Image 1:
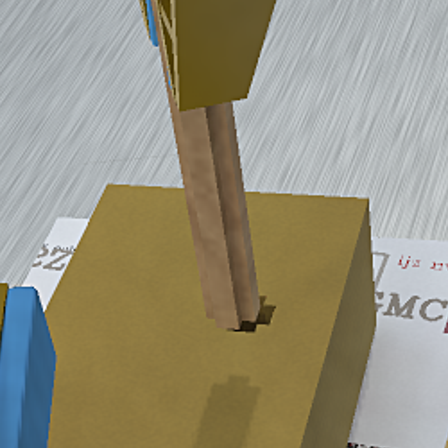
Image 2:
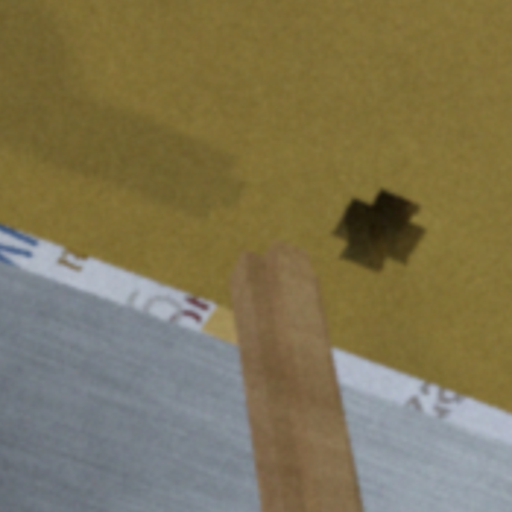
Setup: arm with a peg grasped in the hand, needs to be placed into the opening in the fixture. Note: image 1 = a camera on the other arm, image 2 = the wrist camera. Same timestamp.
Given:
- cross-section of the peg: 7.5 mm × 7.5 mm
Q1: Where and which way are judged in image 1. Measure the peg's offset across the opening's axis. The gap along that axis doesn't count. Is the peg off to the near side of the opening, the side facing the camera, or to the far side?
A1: near
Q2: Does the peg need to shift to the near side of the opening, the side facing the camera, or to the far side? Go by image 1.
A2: far
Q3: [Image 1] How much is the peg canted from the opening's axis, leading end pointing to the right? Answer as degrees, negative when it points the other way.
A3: -1
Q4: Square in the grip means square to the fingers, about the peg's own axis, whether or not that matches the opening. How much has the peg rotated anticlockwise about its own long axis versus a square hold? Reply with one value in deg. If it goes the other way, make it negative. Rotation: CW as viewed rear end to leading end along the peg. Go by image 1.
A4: -28
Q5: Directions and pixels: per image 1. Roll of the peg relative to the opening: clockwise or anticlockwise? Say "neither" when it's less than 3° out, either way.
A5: neither
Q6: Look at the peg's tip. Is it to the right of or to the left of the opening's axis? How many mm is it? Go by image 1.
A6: 2.0 mm left
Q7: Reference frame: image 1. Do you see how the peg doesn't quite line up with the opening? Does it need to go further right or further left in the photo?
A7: It needs to go further right.
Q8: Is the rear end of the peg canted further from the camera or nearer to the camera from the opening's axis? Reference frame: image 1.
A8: further
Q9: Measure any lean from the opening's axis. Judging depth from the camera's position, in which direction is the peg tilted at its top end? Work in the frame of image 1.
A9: Away from the camera's position
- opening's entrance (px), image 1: [246, 312]
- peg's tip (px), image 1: [233, 312]
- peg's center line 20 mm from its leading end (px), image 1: [216, 201]
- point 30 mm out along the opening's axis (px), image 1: [222, 159]
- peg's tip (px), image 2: [273, 277]
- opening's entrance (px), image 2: [379, 232]
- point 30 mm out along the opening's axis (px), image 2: [420, 446]
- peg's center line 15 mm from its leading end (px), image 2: [292, 390]
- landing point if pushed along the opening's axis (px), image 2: [265, 205]
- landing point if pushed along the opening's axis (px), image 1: [242, 364]
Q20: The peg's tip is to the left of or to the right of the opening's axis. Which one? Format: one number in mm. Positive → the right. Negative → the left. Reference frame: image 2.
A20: -10.7
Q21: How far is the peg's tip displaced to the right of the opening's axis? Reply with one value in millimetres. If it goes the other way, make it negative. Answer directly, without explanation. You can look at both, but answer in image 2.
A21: -10.7
